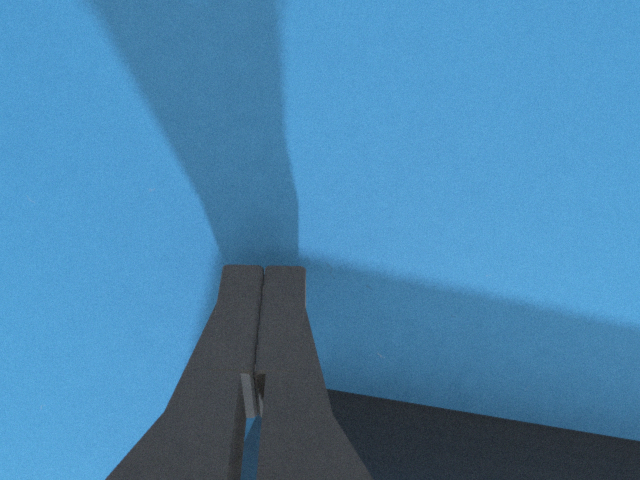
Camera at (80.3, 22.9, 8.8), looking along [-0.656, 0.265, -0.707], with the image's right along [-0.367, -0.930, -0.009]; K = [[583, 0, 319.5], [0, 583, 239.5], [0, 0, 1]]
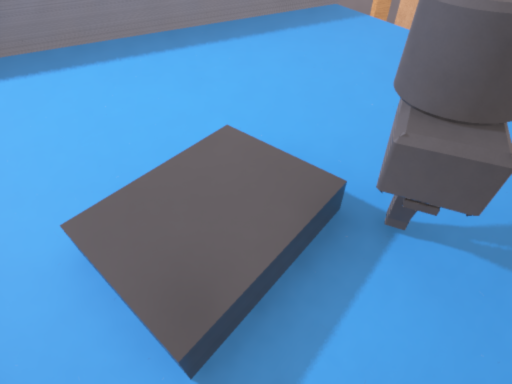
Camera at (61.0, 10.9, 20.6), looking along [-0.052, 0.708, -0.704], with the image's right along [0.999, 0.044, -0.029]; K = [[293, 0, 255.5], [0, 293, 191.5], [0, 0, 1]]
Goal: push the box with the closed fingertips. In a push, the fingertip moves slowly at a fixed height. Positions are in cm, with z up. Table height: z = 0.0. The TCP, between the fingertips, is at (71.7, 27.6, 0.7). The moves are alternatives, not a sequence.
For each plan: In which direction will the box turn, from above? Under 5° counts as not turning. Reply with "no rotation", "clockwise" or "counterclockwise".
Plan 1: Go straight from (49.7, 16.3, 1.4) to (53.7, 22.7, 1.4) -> no rotation
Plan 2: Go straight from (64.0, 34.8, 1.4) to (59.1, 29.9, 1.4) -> no rotation
